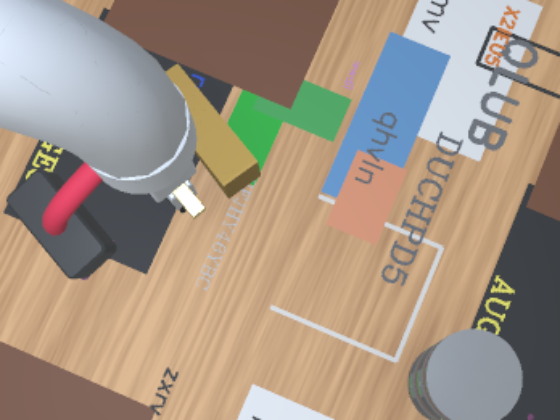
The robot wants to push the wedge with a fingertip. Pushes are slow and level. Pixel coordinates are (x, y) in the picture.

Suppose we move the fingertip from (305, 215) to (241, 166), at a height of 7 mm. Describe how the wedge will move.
It slides along with almost no turn.
